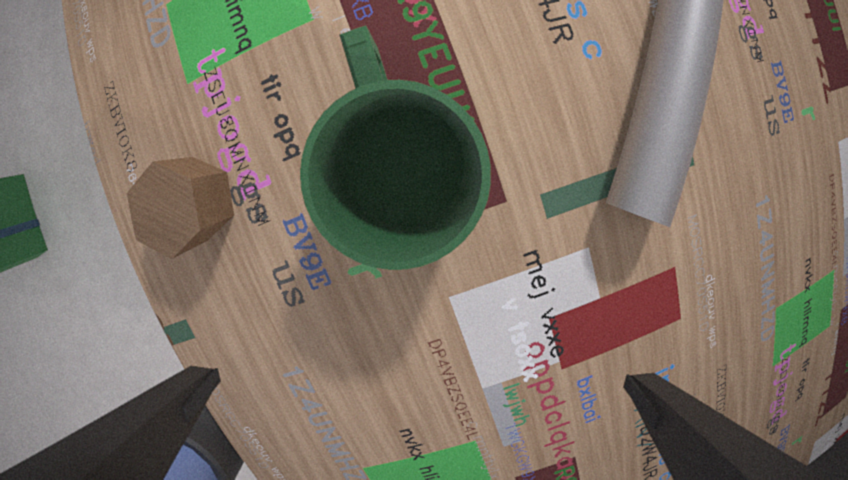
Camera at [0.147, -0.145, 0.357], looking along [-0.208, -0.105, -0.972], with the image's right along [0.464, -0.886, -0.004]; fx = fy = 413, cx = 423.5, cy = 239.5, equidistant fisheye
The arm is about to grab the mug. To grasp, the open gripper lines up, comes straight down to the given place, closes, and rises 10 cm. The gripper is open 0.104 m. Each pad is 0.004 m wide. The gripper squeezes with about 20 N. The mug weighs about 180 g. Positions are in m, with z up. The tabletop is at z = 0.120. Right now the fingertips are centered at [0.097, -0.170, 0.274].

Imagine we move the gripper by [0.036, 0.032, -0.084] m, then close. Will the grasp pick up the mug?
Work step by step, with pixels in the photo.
Open fingertips: [273, 167] and [523, 169]
Their height above the table: 0.071 m
Way in: clear.
The fingers overlap it by 0.008 m from their tips.
Width at the pads: 0.073 m
Once gripped, the pads press on it head-on.
Weight: about 180 g
Center of mass: [397, 157], 0.011 m horizontally from the middle of where it's gripped
The pads can hold that.
Answer: Yes

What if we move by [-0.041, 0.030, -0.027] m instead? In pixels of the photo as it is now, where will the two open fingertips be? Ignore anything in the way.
[158, 376] and [442, 402]

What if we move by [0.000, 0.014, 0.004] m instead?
[168, 355] and [591, 371]

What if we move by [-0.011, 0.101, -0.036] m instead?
[59, 215] and [284, 212]

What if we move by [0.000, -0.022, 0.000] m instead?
[294, 413] and [674, 402]

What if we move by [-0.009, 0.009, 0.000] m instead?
[185, 381] and [579, 397]

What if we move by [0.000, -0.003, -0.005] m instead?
[238, 371] and [625, 375]

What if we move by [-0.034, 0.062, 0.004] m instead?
[45, 353] and [343, 404]

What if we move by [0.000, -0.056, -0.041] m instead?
[417, 384] and [676, 369]
